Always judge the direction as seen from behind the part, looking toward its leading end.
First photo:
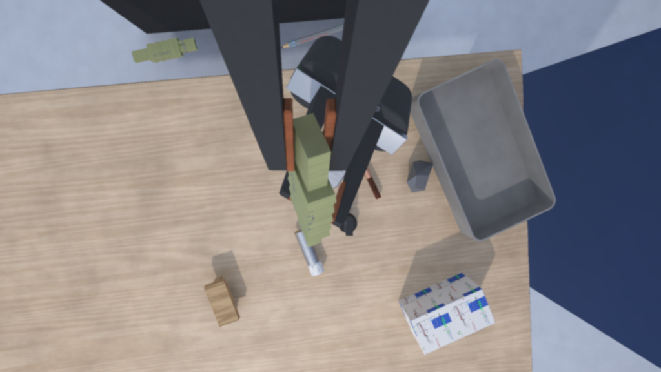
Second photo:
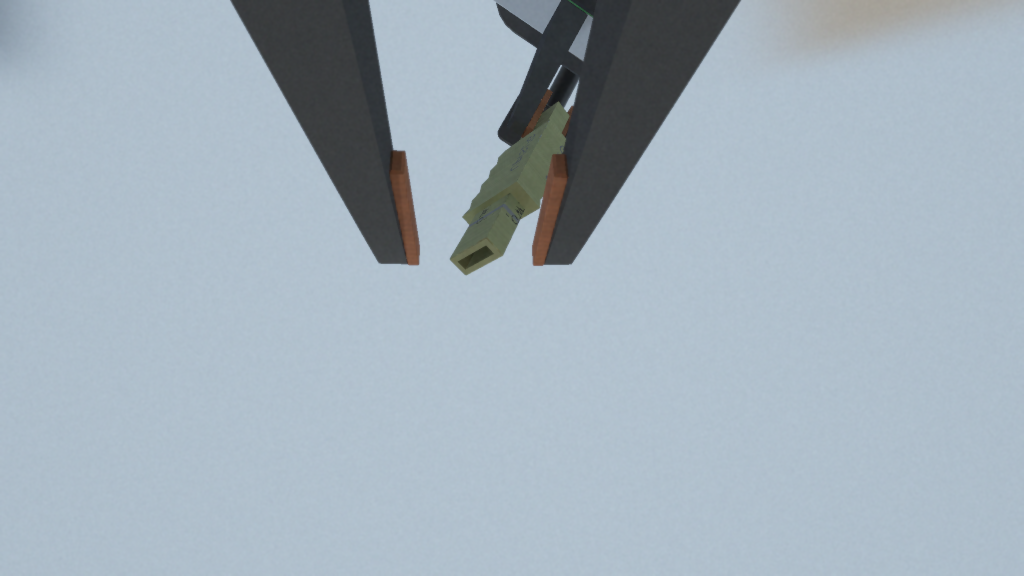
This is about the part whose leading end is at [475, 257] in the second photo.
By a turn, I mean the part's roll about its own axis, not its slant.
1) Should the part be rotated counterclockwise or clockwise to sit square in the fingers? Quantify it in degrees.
Clockwise, 20°

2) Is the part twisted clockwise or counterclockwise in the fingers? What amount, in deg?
Counterclockwise, 20°
